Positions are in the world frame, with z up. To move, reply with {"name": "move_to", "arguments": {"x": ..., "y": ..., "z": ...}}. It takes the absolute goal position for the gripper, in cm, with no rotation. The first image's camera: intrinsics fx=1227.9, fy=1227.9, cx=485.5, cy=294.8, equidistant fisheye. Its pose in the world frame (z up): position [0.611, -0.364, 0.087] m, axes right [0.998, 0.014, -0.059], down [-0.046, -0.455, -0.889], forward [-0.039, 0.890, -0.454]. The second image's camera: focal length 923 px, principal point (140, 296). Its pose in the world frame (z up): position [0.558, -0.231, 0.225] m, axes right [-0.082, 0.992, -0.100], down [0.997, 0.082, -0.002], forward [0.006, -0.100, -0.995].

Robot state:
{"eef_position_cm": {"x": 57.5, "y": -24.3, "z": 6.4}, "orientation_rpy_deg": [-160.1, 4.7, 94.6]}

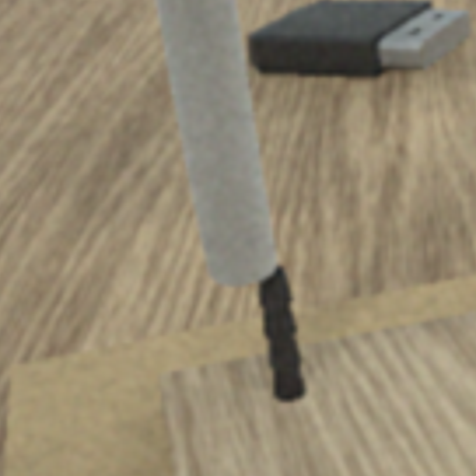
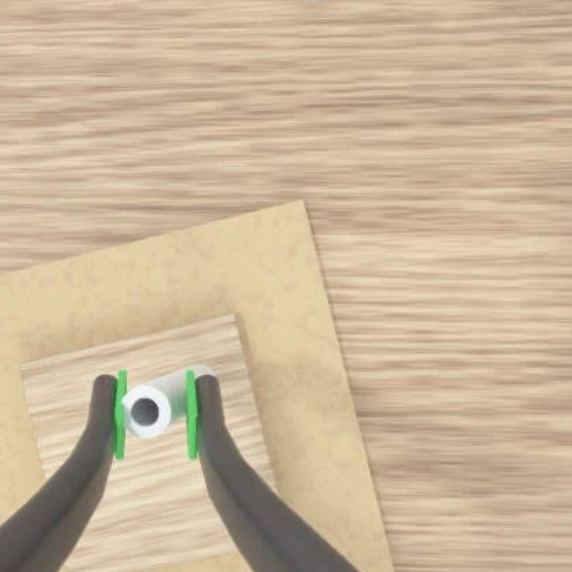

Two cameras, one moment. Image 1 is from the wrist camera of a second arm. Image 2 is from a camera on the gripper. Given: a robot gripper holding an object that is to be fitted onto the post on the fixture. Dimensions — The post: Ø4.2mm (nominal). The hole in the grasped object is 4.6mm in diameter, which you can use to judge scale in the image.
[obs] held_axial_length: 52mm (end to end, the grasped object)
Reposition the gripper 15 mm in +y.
{"name": "move_to", "arguments": {"x": 57.5, "y": -22.8, "z": 6.4}}
